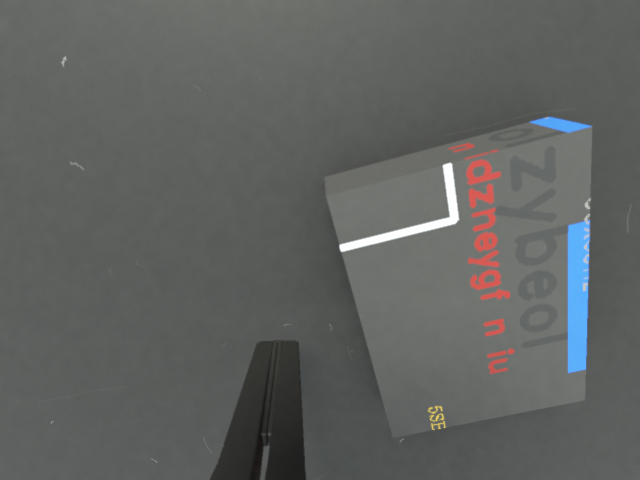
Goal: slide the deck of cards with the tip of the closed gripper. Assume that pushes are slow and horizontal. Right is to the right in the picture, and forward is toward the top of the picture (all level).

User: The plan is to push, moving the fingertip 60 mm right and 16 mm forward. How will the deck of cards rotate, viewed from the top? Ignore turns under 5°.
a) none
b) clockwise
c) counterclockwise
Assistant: a
